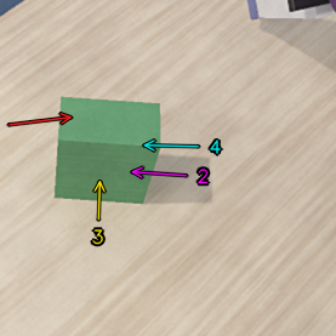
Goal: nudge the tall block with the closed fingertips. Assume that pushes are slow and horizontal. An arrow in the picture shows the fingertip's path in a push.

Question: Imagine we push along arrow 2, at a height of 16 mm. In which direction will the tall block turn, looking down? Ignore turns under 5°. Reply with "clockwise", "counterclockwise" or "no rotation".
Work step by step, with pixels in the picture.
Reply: The push goes from (186, 175) to (132, 171).
In the picture, it goes mostly left.
The center of mass is at (104, 153). Projected to the push's height, it's at (101, 169).
The push's line passes through the center of mass.
Pushing left, through the center of mass, slides it with almost no turn.
Answer: no rotation
